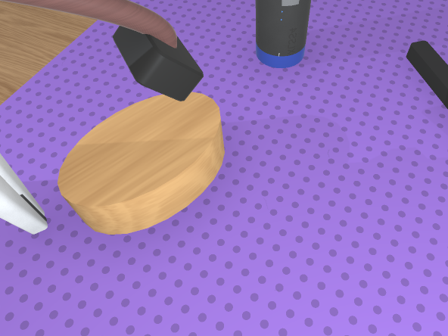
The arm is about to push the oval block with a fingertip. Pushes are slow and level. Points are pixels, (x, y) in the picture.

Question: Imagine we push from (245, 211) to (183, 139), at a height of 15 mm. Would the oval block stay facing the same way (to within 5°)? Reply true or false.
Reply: false
